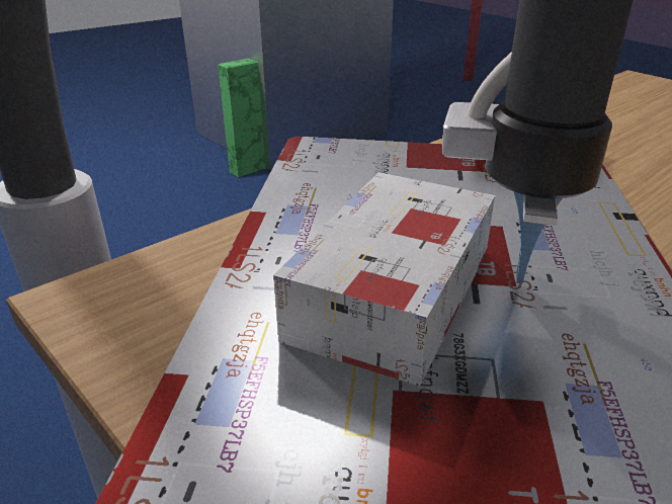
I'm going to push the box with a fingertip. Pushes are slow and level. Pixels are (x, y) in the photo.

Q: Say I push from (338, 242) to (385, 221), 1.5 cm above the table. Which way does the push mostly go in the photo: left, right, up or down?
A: right

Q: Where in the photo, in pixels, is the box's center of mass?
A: (395, 262)

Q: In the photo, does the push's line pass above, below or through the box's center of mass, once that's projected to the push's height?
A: Above it

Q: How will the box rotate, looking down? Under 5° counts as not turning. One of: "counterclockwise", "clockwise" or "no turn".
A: clockwise
